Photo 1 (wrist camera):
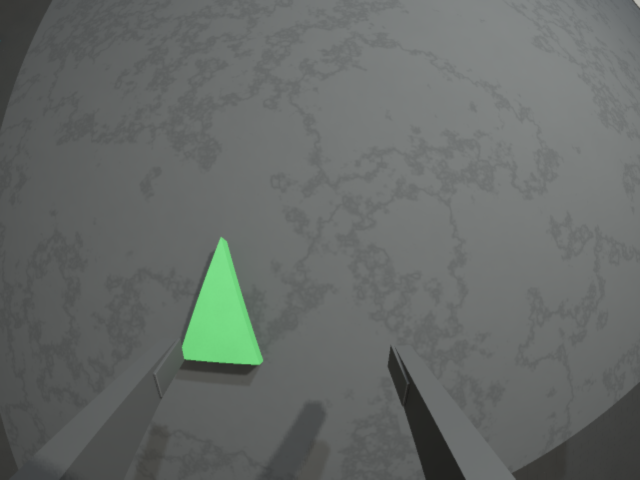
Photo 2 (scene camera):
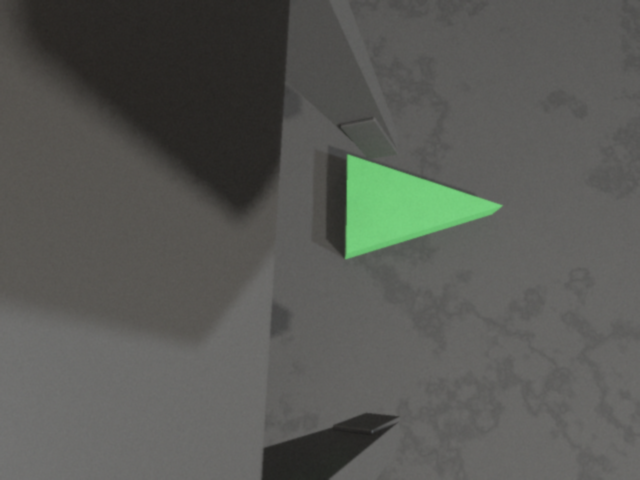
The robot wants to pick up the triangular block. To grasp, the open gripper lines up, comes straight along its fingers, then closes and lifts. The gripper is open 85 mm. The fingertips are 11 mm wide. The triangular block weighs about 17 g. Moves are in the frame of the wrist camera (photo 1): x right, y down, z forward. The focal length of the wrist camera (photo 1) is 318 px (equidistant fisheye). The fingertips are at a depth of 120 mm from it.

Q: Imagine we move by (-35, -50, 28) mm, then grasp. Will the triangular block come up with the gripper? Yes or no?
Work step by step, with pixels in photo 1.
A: Open fingertips: (141, 230) and (304, 232)
Their height above the table: 30 mm
Way in: clear.
Between the pads: nothing. They close 37 mm to the side of it.
Answer: No

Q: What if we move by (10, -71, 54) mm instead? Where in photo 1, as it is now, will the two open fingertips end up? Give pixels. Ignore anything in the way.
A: (236, 193) and (387, 196)

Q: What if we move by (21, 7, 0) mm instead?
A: (230, 369) and (434, 368)

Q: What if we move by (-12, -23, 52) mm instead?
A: (198, 278) and (349, 282)

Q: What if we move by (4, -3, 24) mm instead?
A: (209, 327) and (387, 331)

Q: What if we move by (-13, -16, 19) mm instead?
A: (171, 302) and (352, 308)

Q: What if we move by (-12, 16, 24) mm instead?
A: (183, 362) and (352, 369)

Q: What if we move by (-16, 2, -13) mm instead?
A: (136, 360) and (353, 375)
